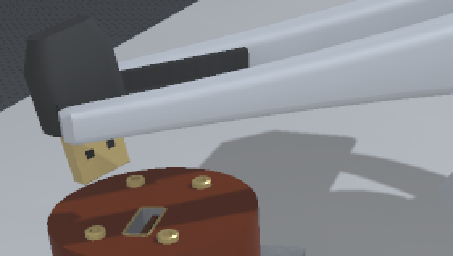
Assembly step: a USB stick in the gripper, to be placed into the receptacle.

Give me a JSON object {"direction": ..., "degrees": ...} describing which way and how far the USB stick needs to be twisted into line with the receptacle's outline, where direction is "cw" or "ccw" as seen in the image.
{"direction": "ccw", "degrees": 36.6}
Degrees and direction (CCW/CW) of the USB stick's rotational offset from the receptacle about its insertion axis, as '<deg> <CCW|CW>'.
36.6 CW
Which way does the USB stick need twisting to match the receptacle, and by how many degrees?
Counterclockwise, 36.6°
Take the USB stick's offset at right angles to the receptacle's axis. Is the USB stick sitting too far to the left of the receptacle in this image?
Yes
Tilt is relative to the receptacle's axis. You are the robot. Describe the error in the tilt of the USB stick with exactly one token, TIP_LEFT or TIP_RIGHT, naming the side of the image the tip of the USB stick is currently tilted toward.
TIP_RIGHT
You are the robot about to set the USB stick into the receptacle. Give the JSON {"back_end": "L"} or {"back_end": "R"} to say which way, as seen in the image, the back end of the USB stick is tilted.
{"back_end": "L"}
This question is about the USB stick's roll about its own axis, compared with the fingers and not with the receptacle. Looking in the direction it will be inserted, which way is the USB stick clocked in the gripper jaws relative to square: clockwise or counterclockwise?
Counterclockwise
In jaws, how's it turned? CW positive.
-21.9°
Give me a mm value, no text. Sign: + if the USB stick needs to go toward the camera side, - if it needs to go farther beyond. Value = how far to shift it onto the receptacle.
3.0
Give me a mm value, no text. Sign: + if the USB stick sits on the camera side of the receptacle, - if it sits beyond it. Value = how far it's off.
-3.0
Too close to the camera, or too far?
Too far.
